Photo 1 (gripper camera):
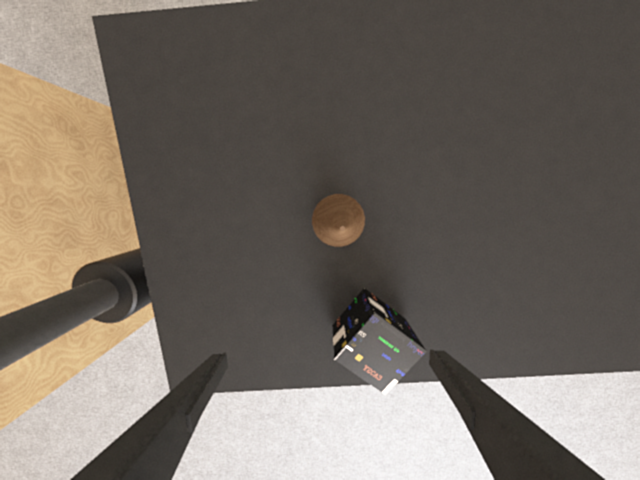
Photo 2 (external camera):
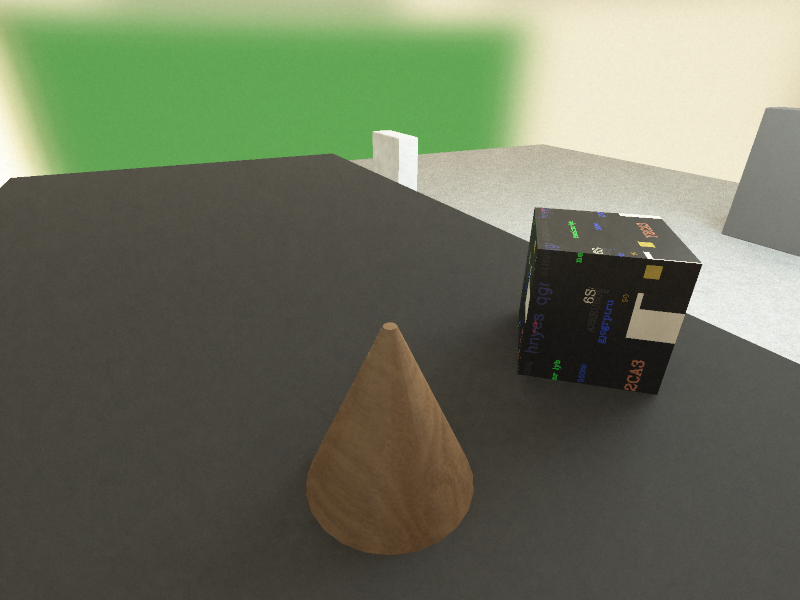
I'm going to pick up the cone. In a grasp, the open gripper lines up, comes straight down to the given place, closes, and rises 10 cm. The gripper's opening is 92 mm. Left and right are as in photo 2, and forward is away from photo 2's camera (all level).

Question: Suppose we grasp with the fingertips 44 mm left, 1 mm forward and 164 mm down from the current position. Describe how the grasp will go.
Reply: It's held firmly, and lifts cleanly.
